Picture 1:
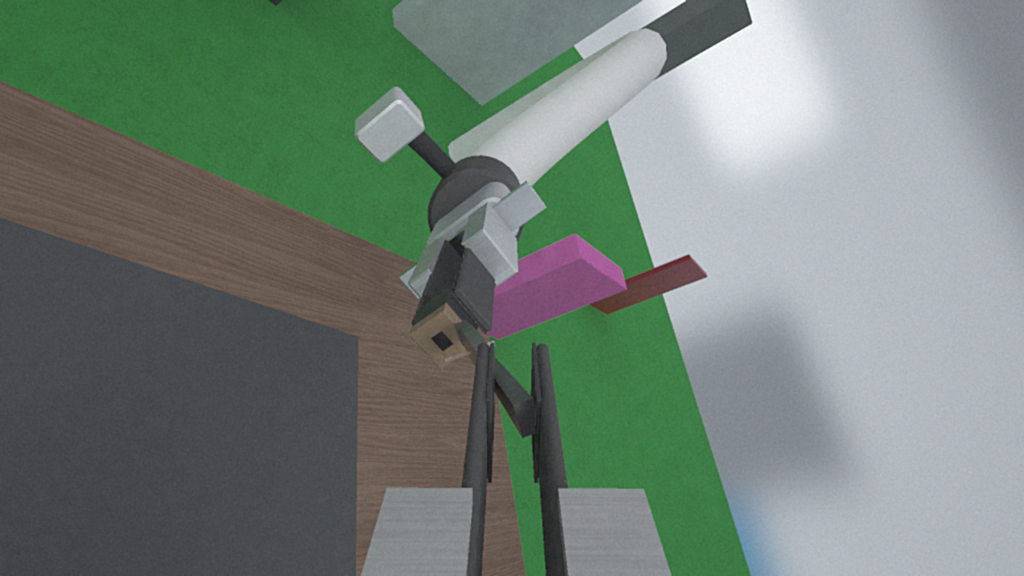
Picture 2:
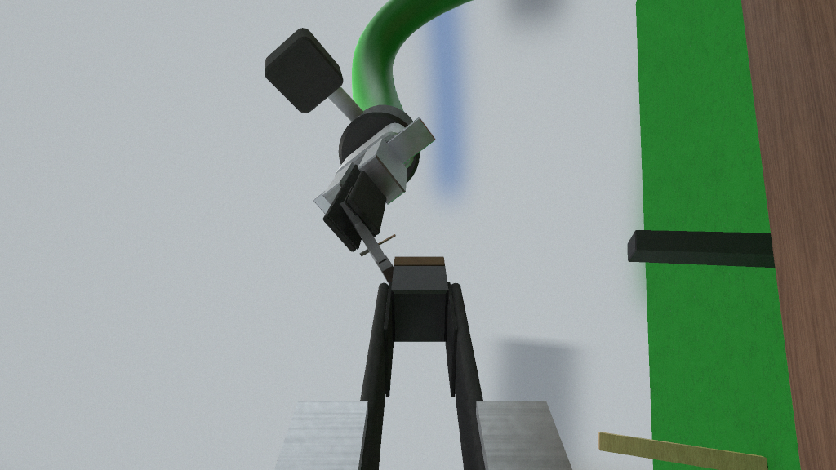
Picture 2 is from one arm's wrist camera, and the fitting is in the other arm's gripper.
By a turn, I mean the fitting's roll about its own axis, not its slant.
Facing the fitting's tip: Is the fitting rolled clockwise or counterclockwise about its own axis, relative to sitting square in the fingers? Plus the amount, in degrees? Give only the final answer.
15° clockwise
